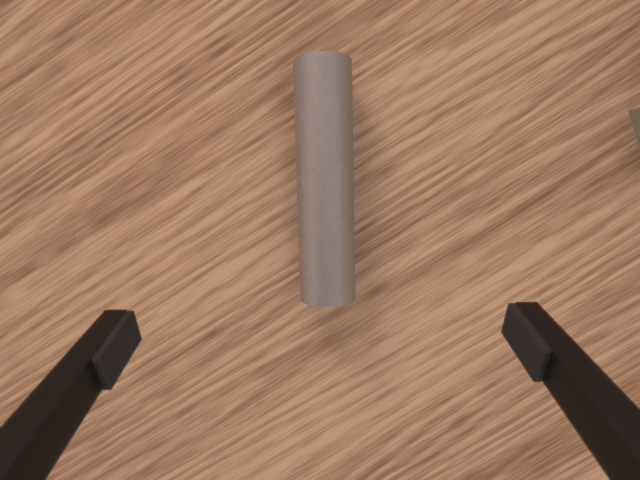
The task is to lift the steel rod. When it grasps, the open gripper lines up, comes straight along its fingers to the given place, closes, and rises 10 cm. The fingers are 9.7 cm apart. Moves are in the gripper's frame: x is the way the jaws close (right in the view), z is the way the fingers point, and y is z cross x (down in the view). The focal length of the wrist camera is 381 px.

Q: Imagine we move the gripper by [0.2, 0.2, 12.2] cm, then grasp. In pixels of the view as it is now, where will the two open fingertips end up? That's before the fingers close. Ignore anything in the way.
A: [235, 185] and [410, 181]

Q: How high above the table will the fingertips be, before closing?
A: 1.7 cm

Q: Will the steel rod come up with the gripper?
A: Yes
